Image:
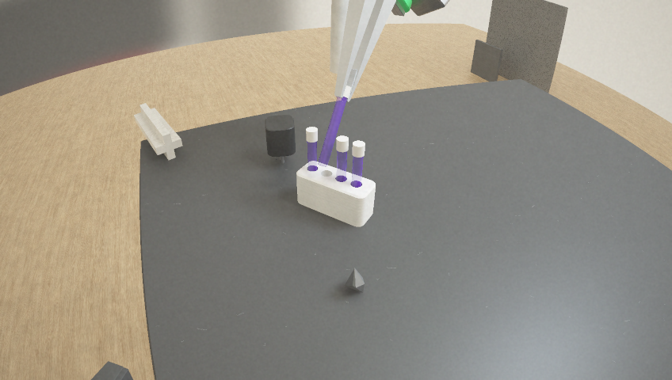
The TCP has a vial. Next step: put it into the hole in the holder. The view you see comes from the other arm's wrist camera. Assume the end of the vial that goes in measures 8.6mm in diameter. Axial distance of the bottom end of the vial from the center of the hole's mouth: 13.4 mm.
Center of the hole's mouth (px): (326, 173)
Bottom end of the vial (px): (322, 165)
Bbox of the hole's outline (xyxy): [320, 170, 332, 176]
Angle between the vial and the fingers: 0.0 deg
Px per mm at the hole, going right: 1.1
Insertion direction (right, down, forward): [-0.02, 0.80, 0.60]
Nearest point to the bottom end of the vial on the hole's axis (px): (326, 160)
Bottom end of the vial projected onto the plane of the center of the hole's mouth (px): (322, 178)
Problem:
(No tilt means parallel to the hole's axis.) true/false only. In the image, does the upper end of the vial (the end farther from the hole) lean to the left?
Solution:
false
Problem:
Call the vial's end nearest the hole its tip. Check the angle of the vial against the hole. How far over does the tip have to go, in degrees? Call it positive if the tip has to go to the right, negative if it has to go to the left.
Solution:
+15.9°
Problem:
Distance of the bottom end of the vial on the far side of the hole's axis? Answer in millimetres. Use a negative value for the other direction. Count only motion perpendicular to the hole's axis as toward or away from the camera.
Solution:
-8.0
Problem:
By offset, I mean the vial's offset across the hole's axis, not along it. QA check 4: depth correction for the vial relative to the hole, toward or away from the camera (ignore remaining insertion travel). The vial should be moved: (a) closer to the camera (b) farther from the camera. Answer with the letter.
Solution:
b
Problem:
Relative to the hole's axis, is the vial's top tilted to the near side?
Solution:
No
